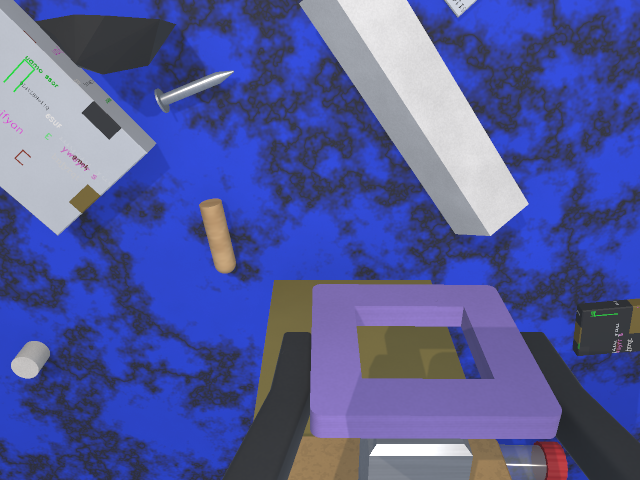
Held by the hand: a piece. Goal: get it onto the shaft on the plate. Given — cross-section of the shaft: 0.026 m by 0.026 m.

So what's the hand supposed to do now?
It's lined up and straight, so slide it straight on.

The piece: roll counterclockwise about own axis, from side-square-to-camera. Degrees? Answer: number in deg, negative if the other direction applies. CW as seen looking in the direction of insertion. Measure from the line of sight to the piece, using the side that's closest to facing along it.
12

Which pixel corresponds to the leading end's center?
(415, 360)

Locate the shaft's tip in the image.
(413, 412)

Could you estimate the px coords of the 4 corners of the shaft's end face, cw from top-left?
(369, 385), (446, 385), (464, 444), (376, 444)

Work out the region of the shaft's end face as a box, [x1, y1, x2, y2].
[369, 385, 464, 444]

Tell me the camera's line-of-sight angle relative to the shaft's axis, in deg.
47

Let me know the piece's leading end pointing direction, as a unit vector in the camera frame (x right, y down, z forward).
[-0.01, 0.90, 0.44]

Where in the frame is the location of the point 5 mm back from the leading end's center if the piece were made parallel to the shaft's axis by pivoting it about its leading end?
(417, 344)

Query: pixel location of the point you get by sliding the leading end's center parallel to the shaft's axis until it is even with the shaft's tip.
(410, 409)

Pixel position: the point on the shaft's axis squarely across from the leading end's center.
(418, 363)

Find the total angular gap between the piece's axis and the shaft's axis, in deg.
0
